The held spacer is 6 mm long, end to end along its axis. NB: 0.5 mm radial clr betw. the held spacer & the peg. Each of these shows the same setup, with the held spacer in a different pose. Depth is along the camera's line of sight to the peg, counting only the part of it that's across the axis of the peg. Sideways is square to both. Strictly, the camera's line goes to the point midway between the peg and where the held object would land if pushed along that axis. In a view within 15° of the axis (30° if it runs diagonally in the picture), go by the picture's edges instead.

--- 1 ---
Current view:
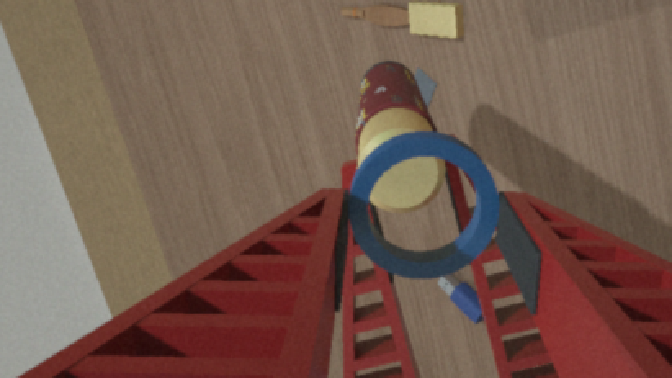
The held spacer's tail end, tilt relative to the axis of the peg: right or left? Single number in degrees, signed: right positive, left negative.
1
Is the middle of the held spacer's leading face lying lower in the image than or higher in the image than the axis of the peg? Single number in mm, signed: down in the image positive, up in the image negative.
-1

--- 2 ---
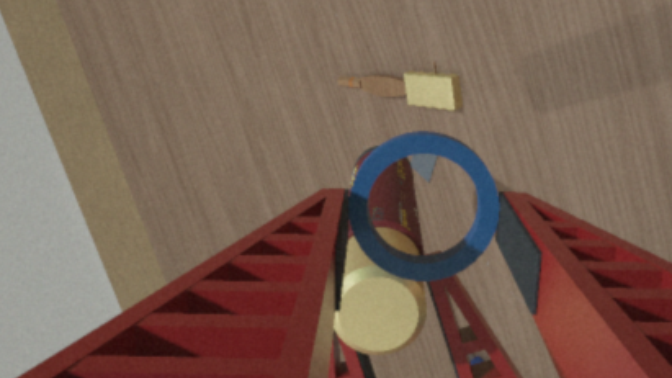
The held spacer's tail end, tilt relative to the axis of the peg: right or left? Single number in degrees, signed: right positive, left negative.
-2
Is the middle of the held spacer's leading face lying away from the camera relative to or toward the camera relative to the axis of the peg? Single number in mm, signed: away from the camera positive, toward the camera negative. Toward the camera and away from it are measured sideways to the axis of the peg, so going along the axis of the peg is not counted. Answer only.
-26

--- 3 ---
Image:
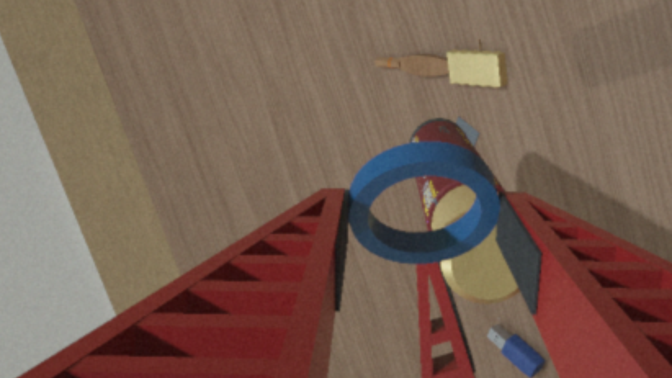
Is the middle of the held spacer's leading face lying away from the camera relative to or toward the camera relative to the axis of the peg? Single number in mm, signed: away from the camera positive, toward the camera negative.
-23
